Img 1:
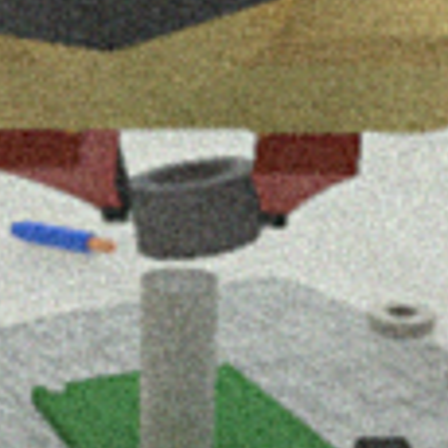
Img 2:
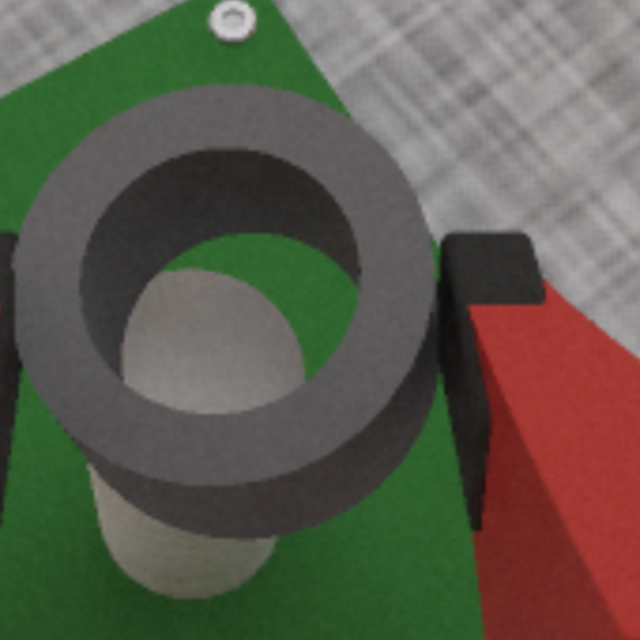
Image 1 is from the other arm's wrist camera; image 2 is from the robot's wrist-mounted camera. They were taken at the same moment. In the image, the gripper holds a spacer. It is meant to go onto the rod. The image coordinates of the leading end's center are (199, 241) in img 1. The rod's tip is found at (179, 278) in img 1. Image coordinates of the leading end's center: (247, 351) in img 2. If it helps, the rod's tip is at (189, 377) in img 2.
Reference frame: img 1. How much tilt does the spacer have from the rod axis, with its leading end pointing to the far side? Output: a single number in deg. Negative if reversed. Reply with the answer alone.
-1
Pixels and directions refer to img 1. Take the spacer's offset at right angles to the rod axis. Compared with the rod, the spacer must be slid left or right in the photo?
Left
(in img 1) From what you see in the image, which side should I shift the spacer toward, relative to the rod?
The left
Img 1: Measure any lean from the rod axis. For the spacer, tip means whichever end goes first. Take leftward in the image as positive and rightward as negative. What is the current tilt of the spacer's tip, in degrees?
-8°
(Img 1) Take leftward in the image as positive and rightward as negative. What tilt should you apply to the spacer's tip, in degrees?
8°
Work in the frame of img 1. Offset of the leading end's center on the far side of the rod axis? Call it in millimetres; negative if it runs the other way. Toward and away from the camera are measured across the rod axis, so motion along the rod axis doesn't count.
-1.4
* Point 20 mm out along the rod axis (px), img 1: (181, 194)
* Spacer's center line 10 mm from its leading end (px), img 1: (194, 199)
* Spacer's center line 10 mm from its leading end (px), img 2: (230, 307)
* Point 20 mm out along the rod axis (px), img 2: (188, 292)
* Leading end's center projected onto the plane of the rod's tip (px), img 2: (244, 388)
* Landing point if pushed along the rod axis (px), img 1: (198, 280)
